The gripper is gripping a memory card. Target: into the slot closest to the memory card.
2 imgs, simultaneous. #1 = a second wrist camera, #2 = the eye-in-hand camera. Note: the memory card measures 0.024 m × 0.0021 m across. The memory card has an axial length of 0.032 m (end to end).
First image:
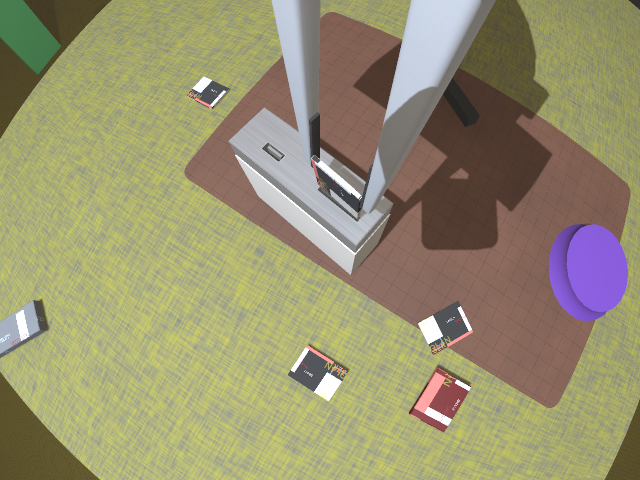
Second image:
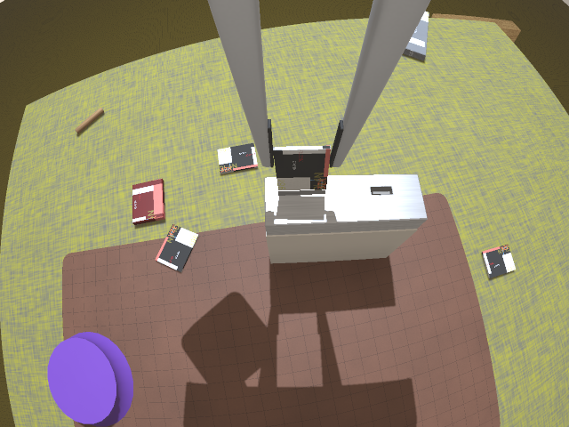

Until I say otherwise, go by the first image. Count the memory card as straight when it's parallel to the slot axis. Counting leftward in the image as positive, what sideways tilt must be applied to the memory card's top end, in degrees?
-1.5°
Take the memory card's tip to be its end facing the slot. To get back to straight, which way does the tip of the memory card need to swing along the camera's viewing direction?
Toward the camera
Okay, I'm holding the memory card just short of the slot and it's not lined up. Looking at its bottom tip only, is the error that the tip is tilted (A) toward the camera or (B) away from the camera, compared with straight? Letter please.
B
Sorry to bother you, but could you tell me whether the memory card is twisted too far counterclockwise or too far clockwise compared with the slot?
Clockwise
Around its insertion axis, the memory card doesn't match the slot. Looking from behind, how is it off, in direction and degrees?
Clockwise by 2.1°
